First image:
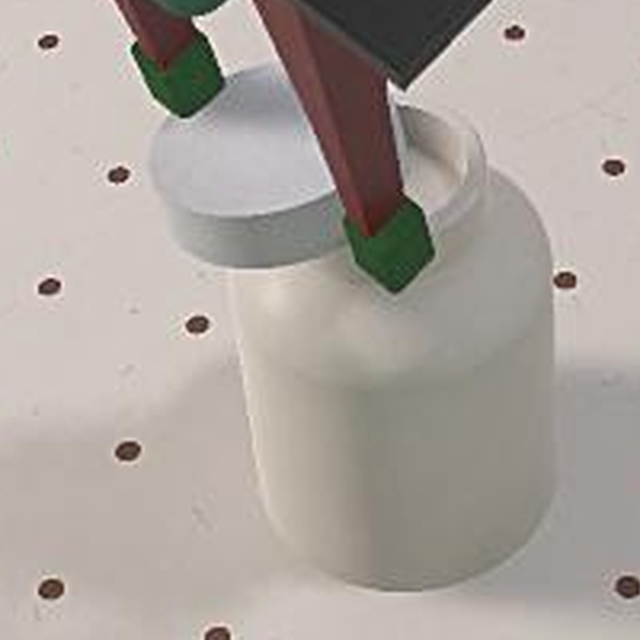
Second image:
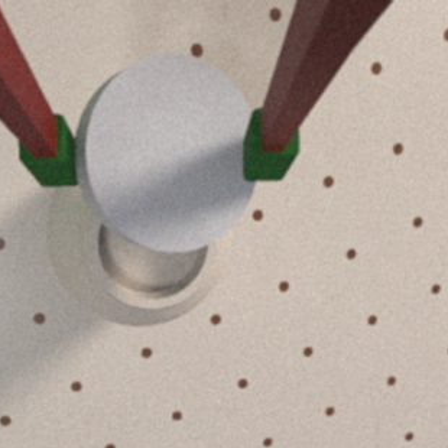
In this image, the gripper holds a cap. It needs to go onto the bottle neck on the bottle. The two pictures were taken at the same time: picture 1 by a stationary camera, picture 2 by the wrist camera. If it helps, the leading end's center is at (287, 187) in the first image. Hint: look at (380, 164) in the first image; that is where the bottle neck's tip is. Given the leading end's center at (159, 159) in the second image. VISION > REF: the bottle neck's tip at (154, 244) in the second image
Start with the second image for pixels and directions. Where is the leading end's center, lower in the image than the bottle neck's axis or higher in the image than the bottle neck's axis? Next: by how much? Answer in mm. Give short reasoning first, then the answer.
Leading end at (159, 159), bottle neck at (154, 244)
Gap along the axis ≈ 11.9 mm
Pushed straight on, it lands at (152, 161)
Its miss has a component of 82.9 px up in the image
Scale that way ≈ 3.63 px/mm
Offset = 82.9 / 3.63 = 22.8 mm
Answer: Higher, 22.8 mm
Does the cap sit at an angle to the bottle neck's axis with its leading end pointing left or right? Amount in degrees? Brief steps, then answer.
Leading end at (159, 159)
10 mm back along its center line: (174, 158)
If it were straight, that would be at (166, 158)
The difference has a component of 8.5 px right
At about 4.07 px/mm, that's 8.5 / 4.07 = 2.1 mm
Its tail end leans asin(2.1 / 10) = 12° that way, so its leading end points left
Answer: Left, 12°
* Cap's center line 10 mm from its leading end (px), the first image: (274, 143)
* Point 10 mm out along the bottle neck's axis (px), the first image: (377, 126)
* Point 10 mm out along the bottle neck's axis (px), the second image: (159, 248)
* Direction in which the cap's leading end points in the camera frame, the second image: [-0.39, -0.26, 0.89]
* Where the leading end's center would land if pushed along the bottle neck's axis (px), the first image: (293, 233)
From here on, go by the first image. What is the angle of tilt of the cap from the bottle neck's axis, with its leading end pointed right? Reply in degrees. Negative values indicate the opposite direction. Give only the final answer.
8
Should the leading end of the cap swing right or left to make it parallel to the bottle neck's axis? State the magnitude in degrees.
Left, 8°
